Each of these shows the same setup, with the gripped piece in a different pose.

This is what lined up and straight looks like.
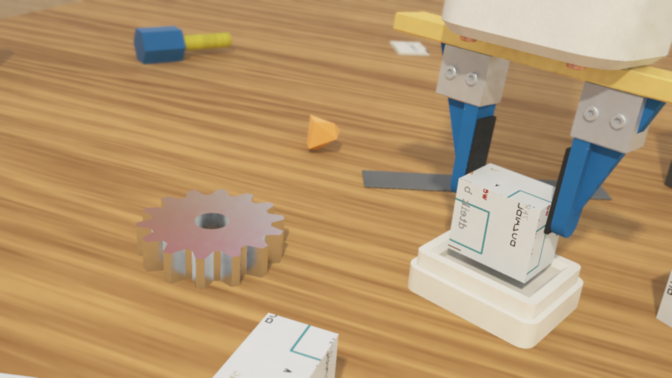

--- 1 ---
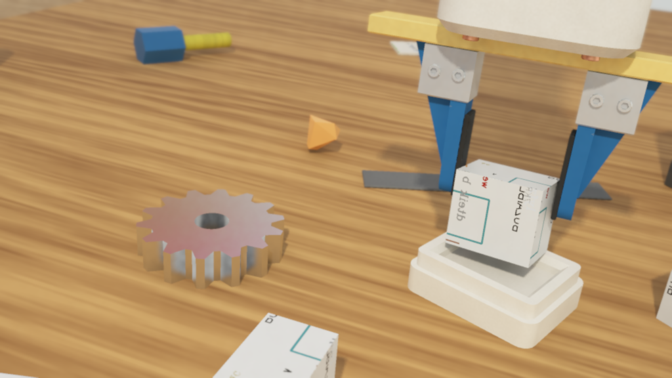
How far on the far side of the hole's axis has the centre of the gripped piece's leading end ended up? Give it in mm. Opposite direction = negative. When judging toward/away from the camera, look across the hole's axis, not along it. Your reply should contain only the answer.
+3.1
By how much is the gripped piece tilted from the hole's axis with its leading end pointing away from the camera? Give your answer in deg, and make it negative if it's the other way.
-8
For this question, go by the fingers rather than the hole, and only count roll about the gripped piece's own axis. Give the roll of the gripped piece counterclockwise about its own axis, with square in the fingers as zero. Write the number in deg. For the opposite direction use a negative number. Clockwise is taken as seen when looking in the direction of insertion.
-11
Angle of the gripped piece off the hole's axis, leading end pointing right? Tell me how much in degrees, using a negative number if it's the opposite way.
+1
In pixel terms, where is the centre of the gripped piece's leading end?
(496, 246)

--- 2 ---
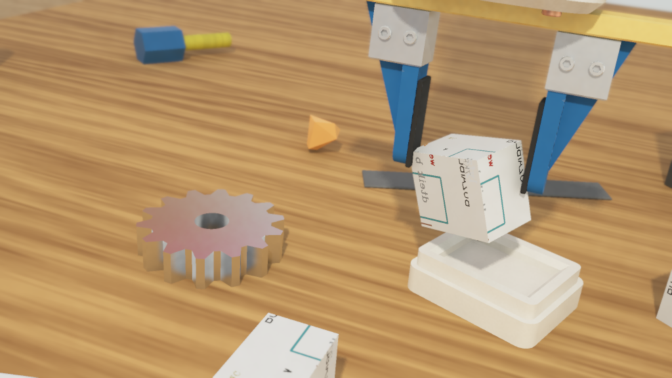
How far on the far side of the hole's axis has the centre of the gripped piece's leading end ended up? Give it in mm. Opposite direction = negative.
-8.5
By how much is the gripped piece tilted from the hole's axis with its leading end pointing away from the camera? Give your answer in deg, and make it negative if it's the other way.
-4
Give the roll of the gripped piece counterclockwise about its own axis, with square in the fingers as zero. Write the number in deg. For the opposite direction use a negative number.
-30
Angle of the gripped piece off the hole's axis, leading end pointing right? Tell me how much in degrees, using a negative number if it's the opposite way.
+17
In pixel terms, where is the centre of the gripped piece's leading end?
(474, 223)

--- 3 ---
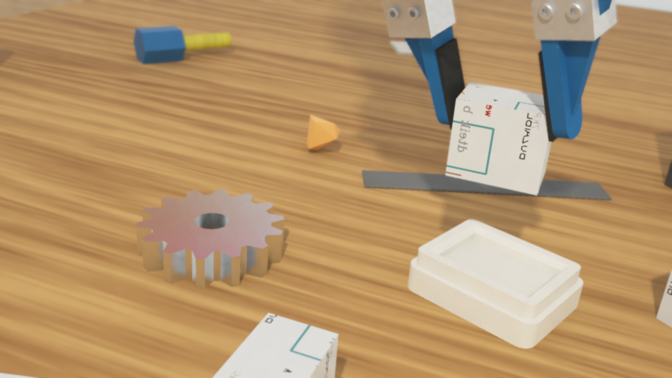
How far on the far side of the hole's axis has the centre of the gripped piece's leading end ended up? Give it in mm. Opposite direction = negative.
+4.4
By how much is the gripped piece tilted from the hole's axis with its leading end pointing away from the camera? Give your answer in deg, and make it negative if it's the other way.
+1
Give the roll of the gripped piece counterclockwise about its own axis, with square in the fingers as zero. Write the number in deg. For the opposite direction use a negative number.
+22
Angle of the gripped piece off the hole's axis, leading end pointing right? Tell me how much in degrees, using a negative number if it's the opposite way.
0
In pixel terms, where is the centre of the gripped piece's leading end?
(496, 173)

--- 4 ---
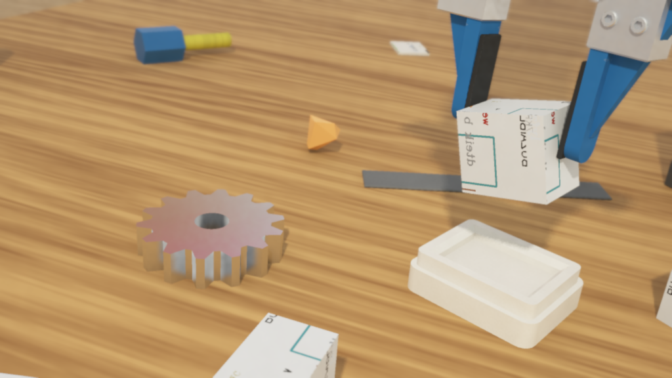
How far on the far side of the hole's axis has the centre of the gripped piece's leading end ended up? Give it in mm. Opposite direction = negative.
-7.5
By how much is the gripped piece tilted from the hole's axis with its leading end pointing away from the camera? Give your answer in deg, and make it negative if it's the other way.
-6
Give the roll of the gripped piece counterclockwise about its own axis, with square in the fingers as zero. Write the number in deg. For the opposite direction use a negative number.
0
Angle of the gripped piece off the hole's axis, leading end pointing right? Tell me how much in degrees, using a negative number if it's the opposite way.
+13
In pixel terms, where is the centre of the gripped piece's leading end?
(519, 188)

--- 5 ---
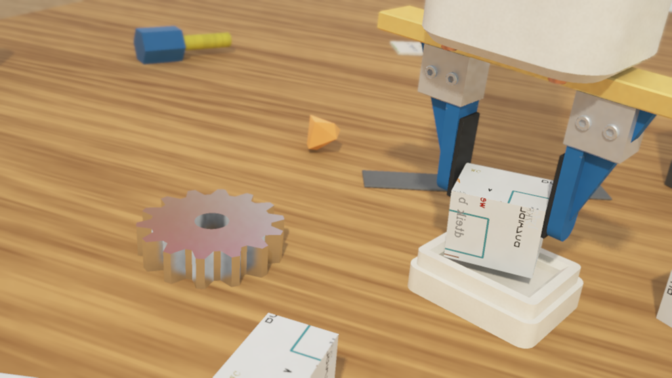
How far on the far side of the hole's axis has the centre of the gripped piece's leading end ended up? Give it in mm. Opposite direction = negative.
+1.1
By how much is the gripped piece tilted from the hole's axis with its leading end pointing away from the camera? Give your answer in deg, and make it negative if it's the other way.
+7
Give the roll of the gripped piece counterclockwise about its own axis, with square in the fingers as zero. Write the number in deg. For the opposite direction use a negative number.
+20
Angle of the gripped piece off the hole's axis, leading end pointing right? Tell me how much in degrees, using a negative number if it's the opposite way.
+1
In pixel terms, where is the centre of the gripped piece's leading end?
(493, 250)

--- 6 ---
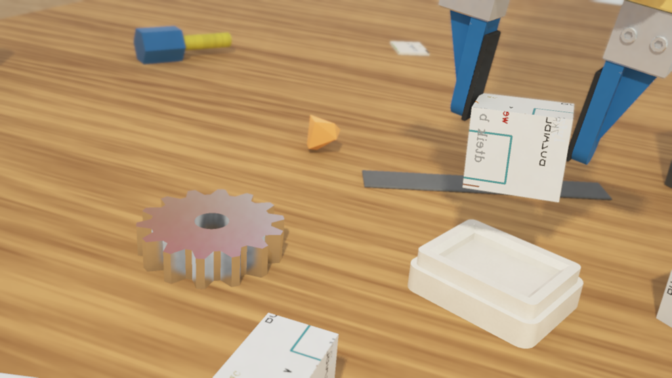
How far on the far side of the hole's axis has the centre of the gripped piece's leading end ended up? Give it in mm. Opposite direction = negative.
-0.7
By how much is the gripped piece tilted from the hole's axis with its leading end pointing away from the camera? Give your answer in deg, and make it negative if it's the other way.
-3
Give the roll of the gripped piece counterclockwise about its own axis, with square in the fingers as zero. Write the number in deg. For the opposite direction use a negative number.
+14
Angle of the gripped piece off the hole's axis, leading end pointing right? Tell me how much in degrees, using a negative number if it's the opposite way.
+3
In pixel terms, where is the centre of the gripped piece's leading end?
(512, 184)

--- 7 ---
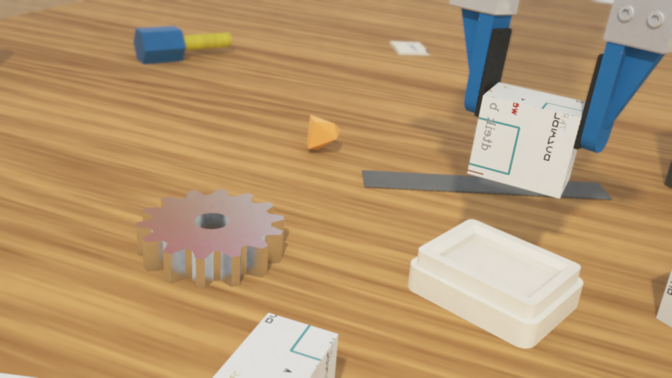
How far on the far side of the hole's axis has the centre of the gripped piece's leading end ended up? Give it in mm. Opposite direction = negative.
+2.6
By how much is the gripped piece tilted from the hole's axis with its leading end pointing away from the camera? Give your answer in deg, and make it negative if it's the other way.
-2
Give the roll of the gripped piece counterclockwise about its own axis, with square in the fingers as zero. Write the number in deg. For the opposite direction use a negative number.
+16
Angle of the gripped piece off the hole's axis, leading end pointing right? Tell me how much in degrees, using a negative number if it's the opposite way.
-2
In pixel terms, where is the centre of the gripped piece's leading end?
(519, 175)
